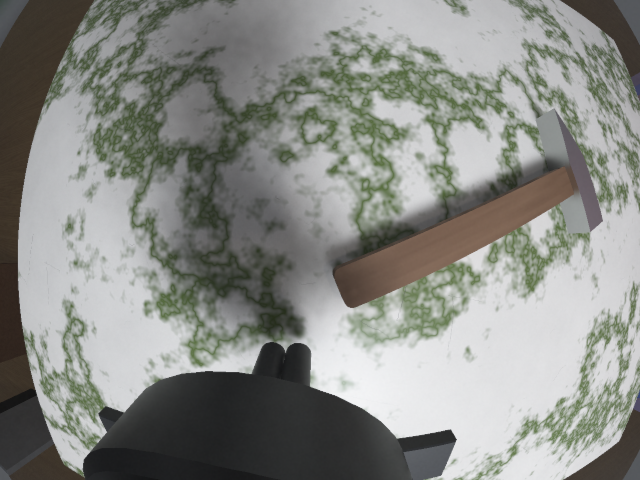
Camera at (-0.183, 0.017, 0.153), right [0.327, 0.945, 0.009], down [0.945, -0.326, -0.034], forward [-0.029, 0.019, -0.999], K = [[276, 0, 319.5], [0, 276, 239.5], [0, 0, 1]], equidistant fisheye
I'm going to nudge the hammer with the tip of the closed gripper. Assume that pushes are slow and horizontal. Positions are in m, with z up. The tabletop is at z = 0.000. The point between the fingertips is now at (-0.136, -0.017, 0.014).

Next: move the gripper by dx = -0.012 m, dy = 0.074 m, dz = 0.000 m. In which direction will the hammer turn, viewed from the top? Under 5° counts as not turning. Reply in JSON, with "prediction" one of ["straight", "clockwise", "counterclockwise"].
{"prediction": "straight"}

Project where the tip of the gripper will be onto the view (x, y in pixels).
(410, 285)

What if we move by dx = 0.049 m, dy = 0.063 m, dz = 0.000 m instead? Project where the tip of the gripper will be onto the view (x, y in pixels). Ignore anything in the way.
(419, 386)
